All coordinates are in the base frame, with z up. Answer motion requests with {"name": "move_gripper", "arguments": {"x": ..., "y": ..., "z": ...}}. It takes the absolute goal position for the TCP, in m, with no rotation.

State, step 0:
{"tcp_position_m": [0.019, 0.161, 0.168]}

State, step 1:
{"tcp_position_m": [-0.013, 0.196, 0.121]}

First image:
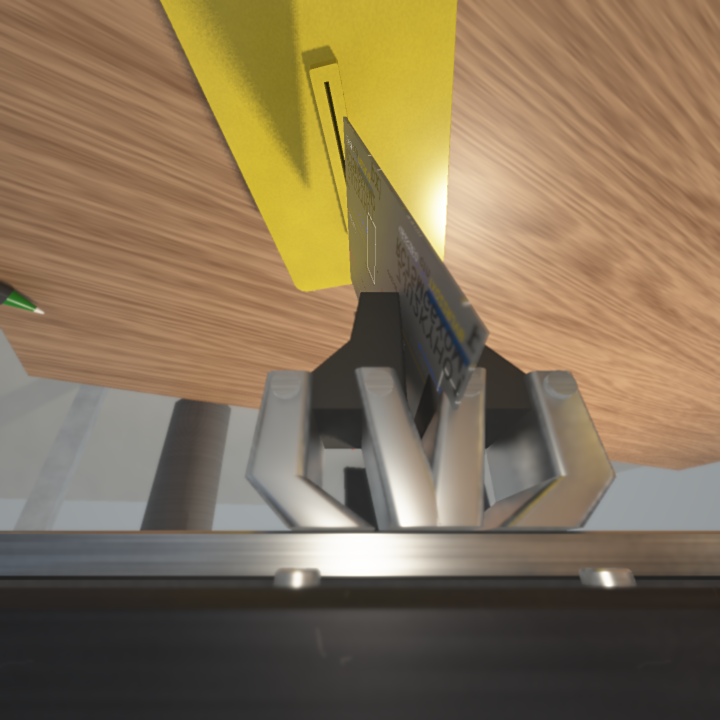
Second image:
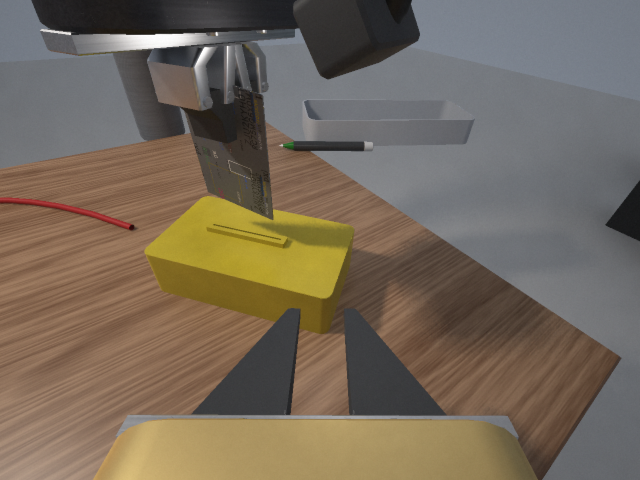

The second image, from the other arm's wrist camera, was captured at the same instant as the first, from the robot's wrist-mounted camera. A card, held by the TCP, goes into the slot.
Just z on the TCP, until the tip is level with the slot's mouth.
{"name": "move_gripper", "arguments": {"x": -0.013, "y": 0.196, "z": 0.098}}
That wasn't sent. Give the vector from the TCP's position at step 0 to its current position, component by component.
[-0.032, 0.035, -0.047]
